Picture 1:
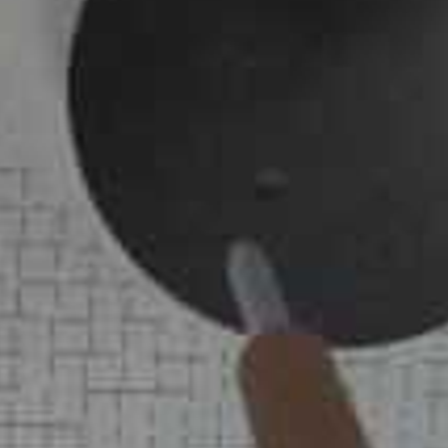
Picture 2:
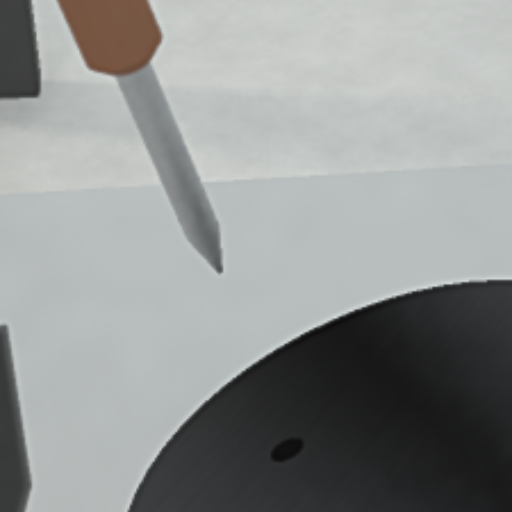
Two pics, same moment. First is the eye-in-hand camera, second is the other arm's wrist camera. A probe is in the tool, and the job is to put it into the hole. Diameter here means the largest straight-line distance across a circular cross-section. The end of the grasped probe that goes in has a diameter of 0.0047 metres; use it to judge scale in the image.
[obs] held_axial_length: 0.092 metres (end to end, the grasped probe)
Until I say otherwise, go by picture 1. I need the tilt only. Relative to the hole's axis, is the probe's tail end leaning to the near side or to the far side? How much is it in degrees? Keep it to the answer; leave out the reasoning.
4° to the near side
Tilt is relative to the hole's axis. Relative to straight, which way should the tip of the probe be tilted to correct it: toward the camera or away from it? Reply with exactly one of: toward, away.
toward
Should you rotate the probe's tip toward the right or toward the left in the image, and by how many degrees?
Toward the right, 11°
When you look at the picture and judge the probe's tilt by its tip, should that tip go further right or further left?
The tip should go further right.
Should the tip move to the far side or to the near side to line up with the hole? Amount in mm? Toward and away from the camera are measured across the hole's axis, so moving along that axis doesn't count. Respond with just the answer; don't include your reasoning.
2.2 mm to the far side
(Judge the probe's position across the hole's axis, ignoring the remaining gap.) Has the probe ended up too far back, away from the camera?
No
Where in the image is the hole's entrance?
(269,186)
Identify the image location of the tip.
(239,242)
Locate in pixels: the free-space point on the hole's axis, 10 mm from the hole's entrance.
(265,211)
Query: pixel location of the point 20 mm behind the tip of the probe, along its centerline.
(262,307)
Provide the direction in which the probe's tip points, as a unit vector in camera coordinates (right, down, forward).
[-0.21, -0.42, 0.88]
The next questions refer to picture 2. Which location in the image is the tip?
(220,272)
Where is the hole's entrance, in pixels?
(287,449)
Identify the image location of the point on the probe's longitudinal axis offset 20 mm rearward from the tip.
(168,151)
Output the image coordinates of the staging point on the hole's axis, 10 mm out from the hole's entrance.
(258,391)
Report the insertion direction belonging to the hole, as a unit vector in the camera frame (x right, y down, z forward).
[0.38, 0.86, 0.33]
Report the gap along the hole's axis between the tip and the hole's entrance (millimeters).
27.1
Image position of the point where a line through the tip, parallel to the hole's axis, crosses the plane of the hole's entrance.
(299,433)
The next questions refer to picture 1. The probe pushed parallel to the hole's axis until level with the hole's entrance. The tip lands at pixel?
(253,168)
